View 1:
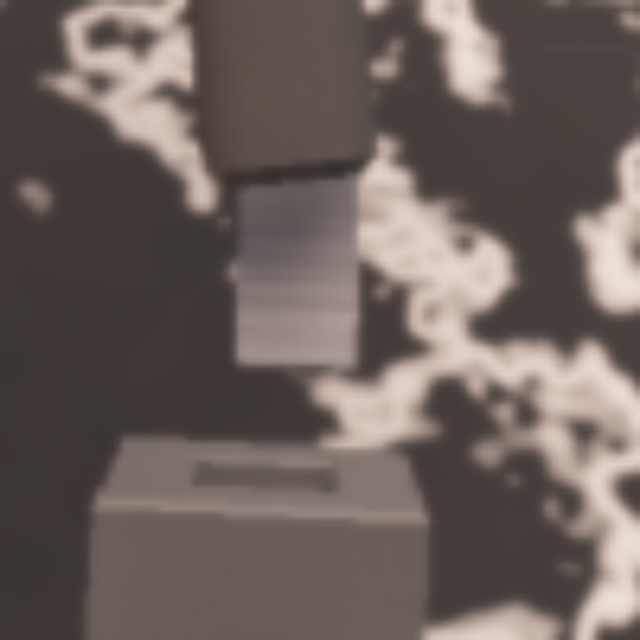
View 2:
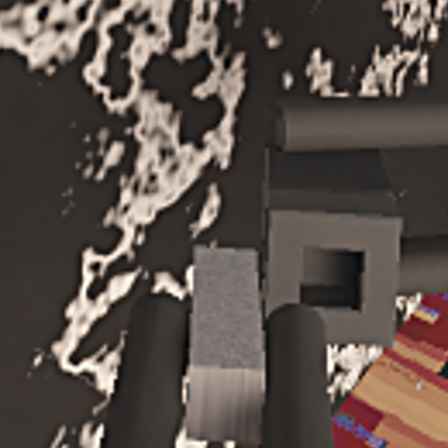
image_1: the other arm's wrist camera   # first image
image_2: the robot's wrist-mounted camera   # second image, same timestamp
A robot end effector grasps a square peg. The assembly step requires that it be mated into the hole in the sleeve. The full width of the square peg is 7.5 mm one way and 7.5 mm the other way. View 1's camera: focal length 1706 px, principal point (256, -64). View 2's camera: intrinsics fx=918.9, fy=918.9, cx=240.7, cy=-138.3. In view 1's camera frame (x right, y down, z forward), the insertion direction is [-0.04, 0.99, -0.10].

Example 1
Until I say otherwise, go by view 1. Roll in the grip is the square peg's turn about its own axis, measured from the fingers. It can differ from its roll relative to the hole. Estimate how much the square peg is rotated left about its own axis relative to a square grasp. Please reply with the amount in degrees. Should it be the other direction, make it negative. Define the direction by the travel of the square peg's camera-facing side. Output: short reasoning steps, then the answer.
Across its tip, its midline runs from (238, 351) to (354, 355)
Square in the fingers, that would run from (238, 351) to (354, 355)
So it's rolled about 0°
=> 0
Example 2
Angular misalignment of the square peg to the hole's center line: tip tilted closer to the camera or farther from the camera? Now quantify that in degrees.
3° farther
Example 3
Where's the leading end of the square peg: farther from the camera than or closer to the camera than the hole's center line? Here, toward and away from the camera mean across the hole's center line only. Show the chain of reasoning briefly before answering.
View 1: tip at (296, 353), hole at (262, 472)
View 2: tip at (223, 277), hole at (330, 280)
Let g be the gap along the axis, d the offset away from view 1's camera, and s the offset to the right in view 1
s ≈ 1.8 mm
In view 1 it looks 7.5 mm out along the axis: 0.98 g + 0.2 d = 7.5
In view 2 it looks -13.3 mm across the axis (right is positive): -0.98 d + 0.2 s = -13.3
Solving: g = 4.8 mm, d = 13.9 mm
=> farther
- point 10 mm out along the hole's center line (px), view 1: (270, 292)
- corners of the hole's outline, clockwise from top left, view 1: (197, 455), (329, 461), (333, 490), (190, 483)
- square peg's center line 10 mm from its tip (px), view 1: (300, 198)
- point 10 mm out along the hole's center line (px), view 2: (336, 322)
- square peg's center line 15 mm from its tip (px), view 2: (224, 348)
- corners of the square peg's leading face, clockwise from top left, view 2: (195, 246), (255, 250), (251, 308), (190, 305)
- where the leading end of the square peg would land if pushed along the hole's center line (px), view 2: (225, 259)
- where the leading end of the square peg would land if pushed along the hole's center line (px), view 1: (293, 428)
